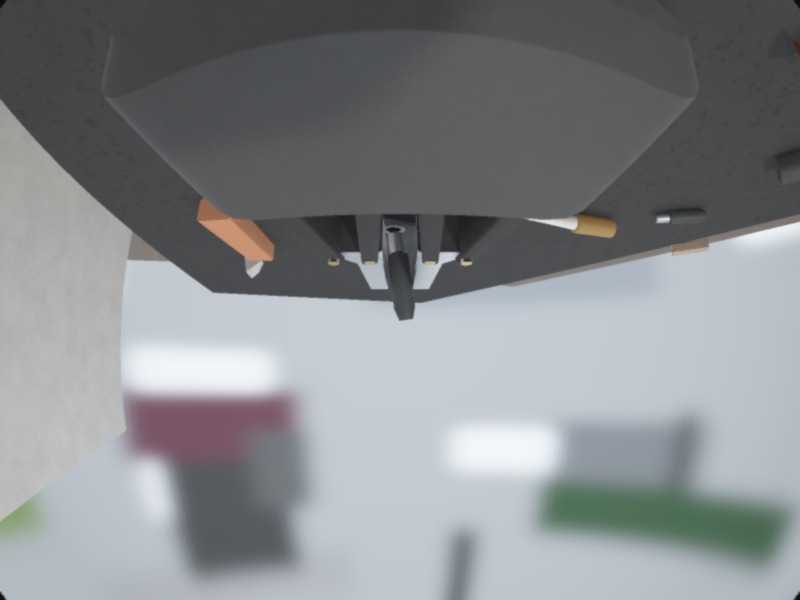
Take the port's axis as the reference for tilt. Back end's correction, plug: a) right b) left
b
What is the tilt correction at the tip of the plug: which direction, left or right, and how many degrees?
Right, 7.6°
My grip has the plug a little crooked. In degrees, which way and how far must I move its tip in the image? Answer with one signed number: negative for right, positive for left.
-7.6°
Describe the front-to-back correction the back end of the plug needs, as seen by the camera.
Leaning toward the camera
